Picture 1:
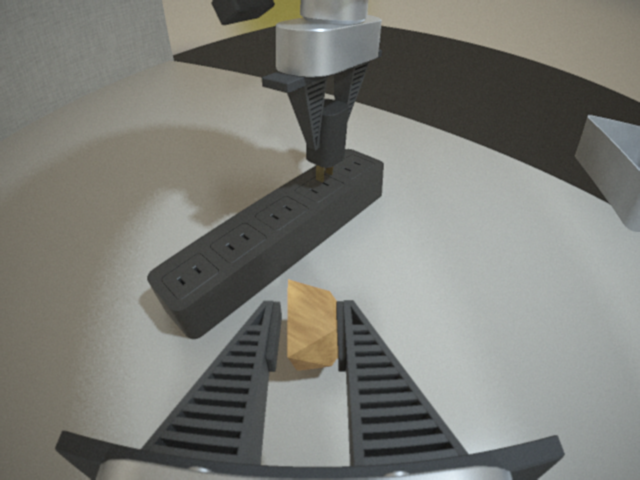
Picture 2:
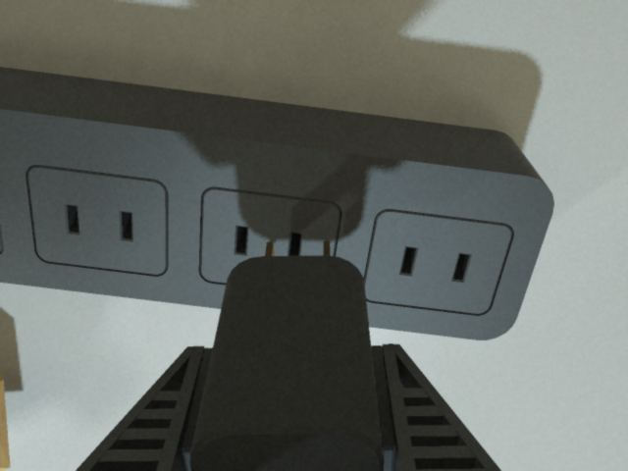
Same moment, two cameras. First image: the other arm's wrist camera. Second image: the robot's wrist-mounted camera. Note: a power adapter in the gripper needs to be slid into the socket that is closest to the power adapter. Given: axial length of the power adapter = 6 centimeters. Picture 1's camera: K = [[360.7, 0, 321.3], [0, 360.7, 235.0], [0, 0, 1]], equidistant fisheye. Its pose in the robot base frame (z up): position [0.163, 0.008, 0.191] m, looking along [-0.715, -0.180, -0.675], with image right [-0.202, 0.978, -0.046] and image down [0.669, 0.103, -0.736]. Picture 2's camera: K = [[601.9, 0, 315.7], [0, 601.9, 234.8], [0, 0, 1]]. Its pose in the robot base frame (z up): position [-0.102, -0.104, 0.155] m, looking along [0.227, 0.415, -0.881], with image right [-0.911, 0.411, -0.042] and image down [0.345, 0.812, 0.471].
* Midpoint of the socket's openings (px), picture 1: (319, 187)
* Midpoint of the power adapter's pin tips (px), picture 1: (324, 177)
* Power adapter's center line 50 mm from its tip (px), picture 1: (327, 119)
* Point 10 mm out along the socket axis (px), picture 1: (318, 176)
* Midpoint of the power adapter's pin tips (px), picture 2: (298, 252)
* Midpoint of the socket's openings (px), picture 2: (268, 244)
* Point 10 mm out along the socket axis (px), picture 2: (263, 265)
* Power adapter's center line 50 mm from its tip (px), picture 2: (290, 429)
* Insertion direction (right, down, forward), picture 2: [0.04, -0.47, 0.88]
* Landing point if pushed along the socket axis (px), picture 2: (300, 242)
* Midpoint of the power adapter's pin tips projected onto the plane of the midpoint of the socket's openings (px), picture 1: (324, 182)

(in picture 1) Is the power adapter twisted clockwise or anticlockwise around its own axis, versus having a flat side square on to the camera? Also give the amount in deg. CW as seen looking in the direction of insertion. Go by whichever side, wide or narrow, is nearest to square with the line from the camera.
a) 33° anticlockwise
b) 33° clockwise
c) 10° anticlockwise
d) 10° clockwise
b

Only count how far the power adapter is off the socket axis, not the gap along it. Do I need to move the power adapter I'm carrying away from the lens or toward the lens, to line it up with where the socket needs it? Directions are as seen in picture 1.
I need to move it toward the lens.

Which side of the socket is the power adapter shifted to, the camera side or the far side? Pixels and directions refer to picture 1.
The far side, 6.3 mm.

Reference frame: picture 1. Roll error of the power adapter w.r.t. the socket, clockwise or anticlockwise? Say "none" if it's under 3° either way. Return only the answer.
Anticlockwise

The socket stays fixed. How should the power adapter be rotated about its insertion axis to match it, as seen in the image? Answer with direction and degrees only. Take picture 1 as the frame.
clockwise 8 degrees

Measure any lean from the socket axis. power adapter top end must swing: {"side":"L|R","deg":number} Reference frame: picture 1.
{"side":"L","deg":5}

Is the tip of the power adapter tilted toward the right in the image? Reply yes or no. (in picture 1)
no

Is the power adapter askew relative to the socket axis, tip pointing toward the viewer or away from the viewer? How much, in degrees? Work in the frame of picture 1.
Away, 1°

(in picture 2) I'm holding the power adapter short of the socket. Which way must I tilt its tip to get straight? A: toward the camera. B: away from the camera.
B

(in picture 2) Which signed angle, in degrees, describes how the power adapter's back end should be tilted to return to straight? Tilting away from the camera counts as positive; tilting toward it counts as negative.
-4°

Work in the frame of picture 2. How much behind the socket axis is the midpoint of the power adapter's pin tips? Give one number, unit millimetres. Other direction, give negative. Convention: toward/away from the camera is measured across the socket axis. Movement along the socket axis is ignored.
-2.0

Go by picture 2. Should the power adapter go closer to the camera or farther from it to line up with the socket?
Farther
